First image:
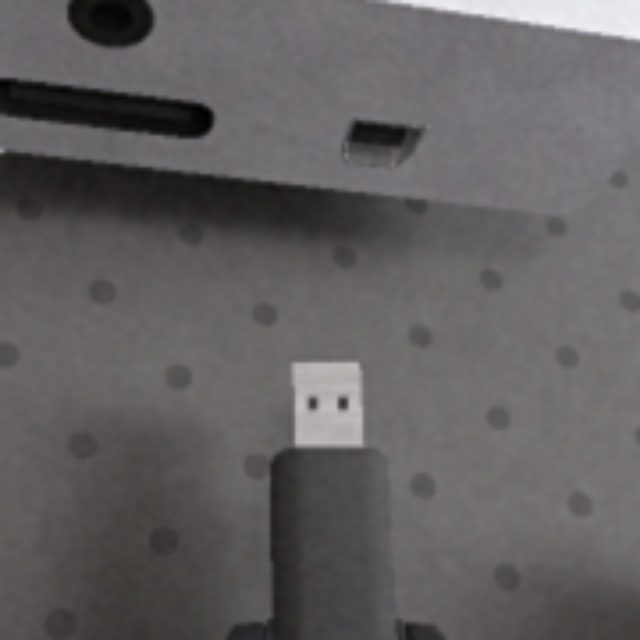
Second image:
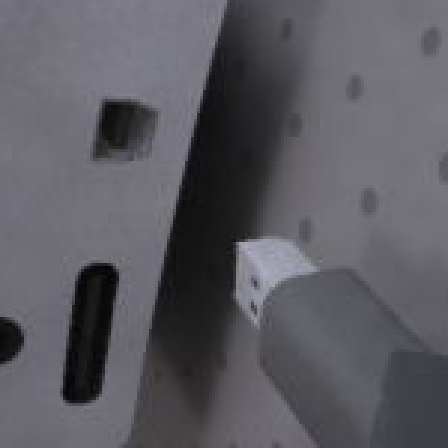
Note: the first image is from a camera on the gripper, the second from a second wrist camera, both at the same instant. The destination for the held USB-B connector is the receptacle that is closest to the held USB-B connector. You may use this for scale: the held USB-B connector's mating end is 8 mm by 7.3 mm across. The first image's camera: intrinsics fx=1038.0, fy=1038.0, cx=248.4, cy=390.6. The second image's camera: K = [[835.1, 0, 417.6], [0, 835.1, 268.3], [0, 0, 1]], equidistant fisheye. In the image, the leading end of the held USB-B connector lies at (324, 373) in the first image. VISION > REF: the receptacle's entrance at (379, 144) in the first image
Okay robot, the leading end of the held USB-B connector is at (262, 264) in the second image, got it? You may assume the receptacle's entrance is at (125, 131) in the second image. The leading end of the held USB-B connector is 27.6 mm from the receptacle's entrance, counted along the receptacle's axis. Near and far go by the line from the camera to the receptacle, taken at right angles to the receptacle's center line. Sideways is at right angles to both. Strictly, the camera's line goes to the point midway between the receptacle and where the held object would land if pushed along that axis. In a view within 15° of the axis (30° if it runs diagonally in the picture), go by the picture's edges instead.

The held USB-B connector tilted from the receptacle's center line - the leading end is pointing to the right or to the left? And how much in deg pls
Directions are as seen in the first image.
0°

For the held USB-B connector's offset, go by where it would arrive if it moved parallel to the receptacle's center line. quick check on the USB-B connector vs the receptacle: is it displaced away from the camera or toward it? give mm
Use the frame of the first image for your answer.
away from the camera, 8.7 mm
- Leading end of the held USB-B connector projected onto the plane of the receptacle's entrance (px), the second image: (186, 168)

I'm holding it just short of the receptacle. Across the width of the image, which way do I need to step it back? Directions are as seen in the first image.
To the right.

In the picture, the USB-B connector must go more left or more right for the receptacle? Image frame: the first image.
More right

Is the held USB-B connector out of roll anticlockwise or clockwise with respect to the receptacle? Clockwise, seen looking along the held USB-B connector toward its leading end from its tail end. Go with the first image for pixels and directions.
Anticlockwise

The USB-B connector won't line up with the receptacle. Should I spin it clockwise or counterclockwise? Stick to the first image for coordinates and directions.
Spin it 11° clockwise.
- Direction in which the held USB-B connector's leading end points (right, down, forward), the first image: [0.00, -0.91, 0.41]
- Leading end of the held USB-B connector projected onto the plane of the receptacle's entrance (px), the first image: (318, 188)
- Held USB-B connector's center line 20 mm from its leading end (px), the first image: (329, 528)
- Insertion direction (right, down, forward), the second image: [-0.55, -0.52, 0.66]

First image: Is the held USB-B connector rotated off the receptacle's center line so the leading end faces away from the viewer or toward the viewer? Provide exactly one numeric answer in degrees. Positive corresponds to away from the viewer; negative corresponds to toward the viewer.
0
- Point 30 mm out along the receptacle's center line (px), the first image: (392, 356)
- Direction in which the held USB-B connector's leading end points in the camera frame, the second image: [-0.55, -0.52, 0.66]
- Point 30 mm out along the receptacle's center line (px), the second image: (198, 236)
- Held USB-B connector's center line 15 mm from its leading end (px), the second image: (319, 334)
